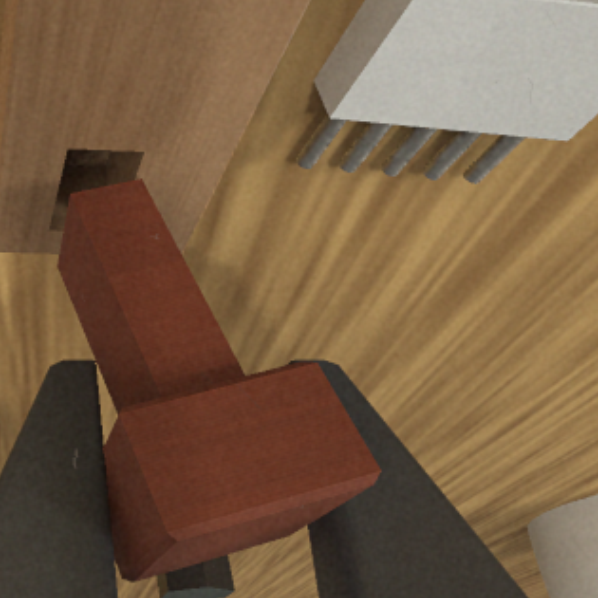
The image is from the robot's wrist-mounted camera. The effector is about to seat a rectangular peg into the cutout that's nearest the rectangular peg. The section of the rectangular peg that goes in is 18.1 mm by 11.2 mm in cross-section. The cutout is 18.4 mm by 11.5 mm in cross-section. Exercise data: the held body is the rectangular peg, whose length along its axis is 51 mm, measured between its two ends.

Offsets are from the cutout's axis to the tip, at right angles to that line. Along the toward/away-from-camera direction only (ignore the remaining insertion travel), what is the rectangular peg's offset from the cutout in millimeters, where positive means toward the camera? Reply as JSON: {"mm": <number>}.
{"mm": -3}

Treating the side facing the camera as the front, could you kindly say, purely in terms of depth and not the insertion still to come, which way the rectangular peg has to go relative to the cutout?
Toward the front

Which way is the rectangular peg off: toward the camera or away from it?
Away from the camera, 3 mm.

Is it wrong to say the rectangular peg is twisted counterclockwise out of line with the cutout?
No

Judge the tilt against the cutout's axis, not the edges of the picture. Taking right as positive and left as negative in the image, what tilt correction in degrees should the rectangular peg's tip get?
14°

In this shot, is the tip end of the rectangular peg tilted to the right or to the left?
It's tilted to the left.

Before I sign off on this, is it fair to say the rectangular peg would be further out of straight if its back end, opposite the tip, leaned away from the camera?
Yes

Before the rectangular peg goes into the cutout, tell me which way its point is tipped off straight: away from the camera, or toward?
Toward

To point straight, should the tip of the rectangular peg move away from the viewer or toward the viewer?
away
